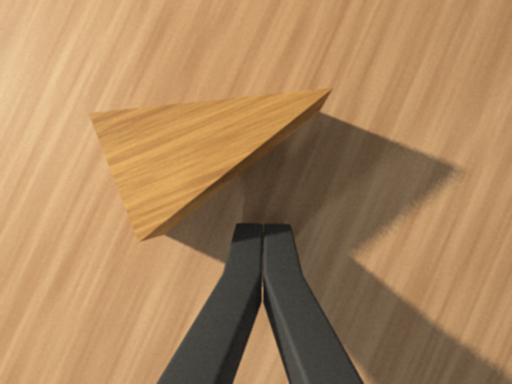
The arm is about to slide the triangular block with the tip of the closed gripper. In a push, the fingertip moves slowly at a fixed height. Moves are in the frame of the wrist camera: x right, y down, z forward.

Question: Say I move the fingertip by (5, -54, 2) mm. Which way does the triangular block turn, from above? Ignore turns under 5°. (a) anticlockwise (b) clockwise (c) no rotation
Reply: a
